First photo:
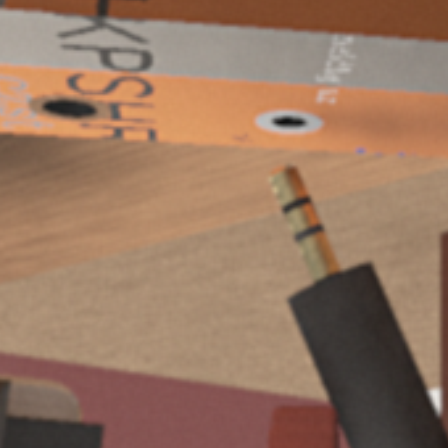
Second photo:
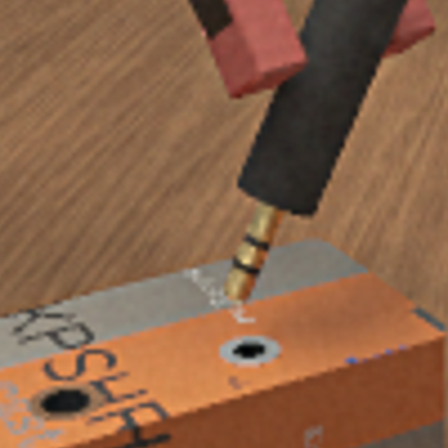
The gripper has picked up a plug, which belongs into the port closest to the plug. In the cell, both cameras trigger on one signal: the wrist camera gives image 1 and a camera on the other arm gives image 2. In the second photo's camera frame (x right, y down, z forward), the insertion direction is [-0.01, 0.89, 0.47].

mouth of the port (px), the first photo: (289, 121)
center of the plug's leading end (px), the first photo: (281, 168)
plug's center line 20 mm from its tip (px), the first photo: (350, 330)
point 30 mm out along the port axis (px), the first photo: (277, 378)
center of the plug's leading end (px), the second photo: (233, 298)
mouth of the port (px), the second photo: (250, 350)
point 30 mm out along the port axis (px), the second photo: (238, 127)
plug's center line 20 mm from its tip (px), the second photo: (294, 154)
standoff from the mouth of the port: 6.6 mm
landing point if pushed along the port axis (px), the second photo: (236, 345)
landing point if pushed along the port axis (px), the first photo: (283, 115)

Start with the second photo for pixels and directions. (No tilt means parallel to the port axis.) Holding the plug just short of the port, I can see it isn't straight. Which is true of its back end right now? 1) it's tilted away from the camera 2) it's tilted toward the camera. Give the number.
1

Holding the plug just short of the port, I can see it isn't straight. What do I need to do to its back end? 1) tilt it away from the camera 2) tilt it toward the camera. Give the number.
2

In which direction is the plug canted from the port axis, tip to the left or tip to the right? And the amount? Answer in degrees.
left, 25 degrees

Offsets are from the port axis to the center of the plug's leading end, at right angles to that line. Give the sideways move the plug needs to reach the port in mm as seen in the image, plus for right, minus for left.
+1.7 mm

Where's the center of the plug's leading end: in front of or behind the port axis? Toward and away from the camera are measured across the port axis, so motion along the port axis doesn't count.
behind

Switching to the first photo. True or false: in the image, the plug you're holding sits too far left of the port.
True

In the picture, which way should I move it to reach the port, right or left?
right

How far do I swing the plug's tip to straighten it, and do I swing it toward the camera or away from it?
6°, away from the camera
